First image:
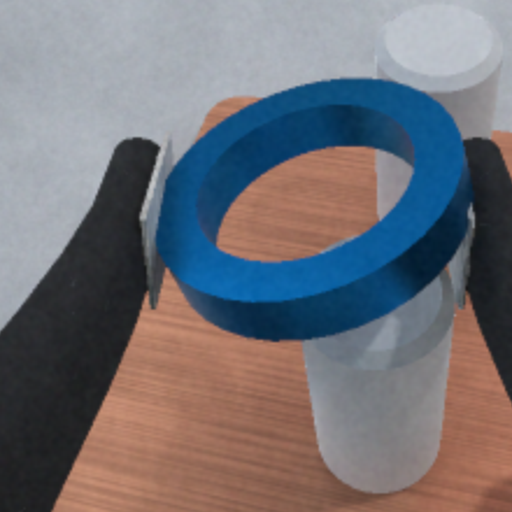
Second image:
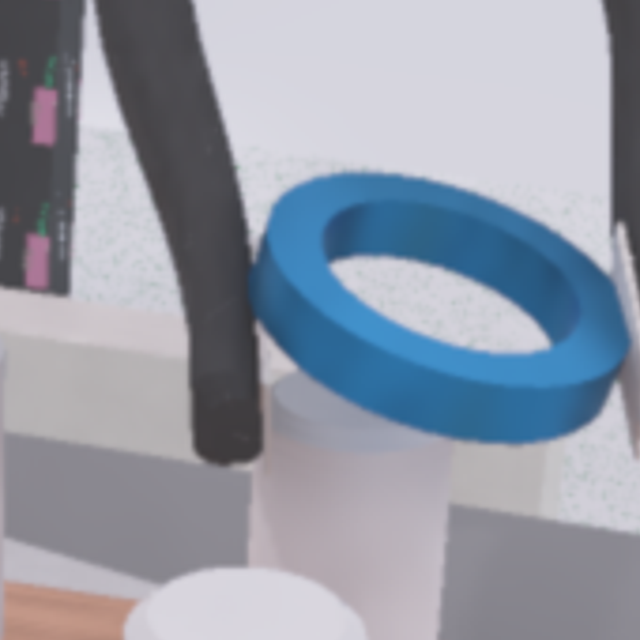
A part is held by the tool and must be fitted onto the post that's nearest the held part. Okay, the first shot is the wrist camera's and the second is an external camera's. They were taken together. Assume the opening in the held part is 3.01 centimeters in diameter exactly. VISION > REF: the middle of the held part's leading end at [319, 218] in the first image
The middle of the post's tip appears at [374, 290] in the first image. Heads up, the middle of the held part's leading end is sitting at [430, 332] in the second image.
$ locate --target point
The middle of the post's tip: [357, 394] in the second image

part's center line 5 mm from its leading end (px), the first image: [308, 192]
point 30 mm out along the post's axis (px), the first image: [371, 152]
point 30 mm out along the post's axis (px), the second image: [374, 147]
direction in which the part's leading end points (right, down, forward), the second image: [-0.30, 0.81, 0.50]
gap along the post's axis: 10.4 mm
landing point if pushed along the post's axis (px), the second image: [424, 416]
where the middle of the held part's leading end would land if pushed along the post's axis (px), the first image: [323, 260]
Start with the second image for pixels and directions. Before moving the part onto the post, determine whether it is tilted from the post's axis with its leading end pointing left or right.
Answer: left
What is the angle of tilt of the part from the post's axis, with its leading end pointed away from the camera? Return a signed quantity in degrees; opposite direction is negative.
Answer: +8
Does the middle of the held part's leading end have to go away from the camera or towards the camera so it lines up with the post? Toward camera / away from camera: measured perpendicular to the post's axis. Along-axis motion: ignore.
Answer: away
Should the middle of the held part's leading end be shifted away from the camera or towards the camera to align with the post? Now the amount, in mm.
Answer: 4.8 mm away
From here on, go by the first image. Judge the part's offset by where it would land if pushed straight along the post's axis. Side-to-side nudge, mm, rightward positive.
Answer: 7.1 mm
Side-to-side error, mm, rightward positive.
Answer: -7.1 mm
